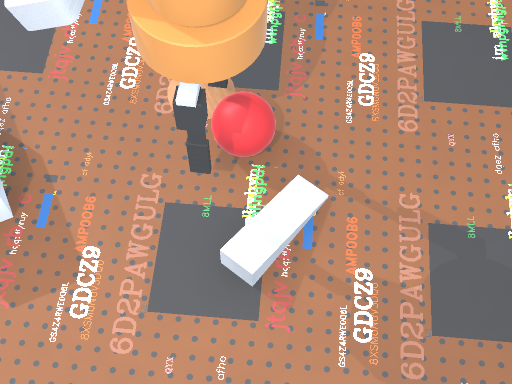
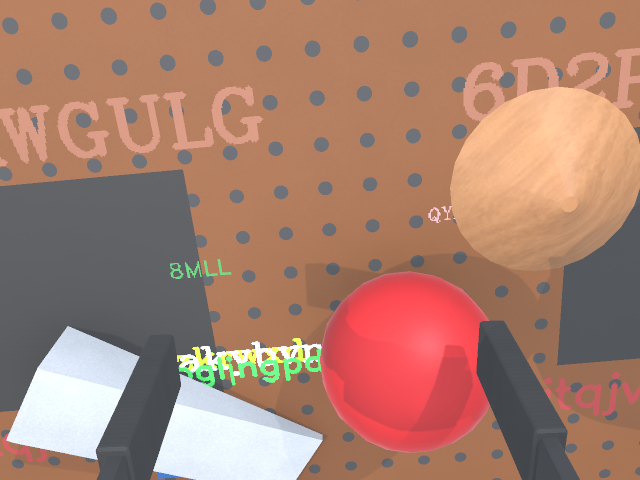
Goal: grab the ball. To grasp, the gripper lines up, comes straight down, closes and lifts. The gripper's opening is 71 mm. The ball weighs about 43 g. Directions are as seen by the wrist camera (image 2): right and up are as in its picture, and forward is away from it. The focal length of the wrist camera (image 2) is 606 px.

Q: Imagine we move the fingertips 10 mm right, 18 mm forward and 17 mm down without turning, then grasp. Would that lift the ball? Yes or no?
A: No

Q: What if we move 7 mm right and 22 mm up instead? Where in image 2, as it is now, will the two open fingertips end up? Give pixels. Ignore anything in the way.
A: (207, 266) and (507, 253)

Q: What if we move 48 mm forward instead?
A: (213, 330) and (438, 320)
